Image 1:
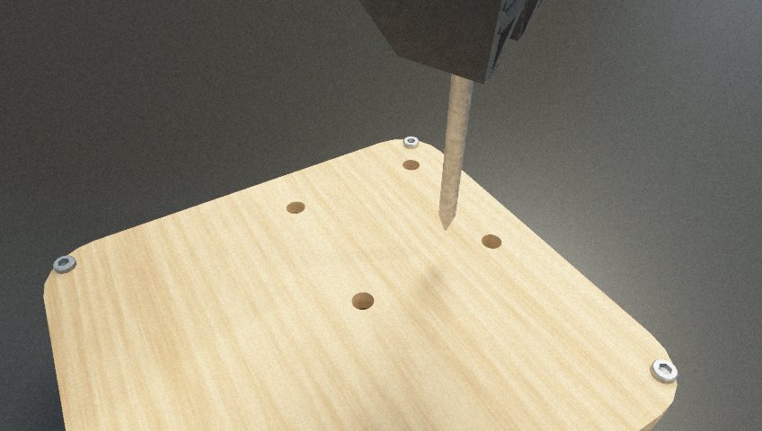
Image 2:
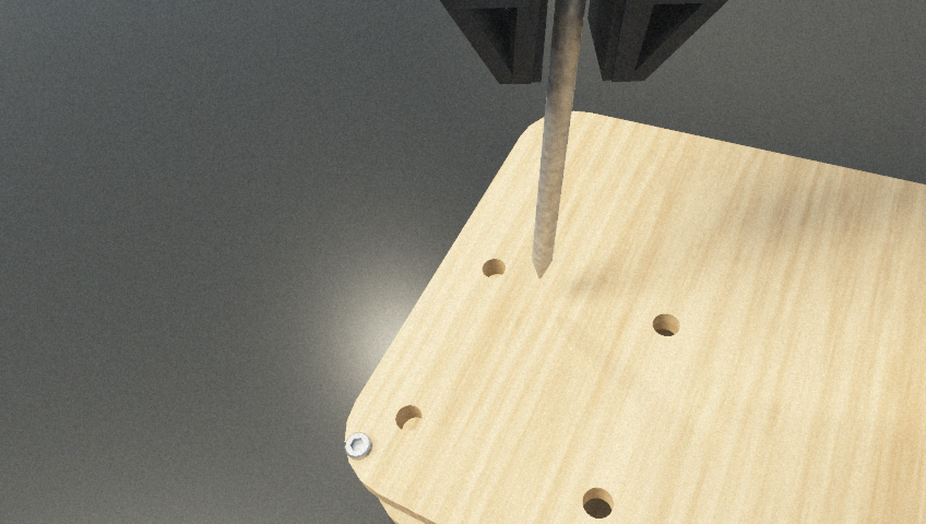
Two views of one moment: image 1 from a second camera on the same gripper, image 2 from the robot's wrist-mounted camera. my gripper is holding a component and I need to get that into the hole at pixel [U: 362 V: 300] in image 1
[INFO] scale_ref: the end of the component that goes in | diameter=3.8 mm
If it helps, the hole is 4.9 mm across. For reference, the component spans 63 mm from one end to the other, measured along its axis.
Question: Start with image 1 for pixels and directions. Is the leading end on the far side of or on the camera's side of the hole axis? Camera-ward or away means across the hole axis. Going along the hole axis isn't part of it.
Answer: Far side
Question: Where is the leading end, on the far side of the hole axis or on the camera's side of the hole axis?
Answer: Far side
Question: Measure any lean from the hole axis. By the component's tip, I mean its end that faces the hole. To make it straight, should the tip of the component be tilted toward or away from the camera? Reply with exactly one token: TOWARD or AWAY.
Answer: TOWARD
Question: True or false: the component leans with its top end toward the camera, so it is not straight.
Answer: True
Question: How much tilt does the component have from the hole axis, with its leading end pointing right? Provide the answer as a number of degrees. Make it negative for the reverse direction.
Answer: 0.5
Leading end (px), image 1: (445, 229)
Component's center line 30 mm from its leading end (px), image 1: (456, 129)
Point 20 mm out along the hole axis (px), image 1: (360, 235)
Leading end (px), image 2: (539, 277)
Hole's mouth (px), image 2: (666, 324)
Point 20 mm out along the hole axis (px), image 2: (678, 261)
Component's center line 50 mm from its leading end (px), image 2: (566, 39)
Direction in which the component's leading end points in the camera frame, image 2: [0.02, 0.64, 0.76]
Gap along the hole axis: 7.2 mm
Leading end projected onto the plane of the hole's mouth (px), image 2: (541, 298)
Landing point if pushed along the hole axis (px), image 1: (442, 251)
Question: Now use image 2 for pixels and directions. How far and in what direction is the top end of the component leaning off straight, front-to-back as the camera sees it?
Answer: 4.4° away from the camera
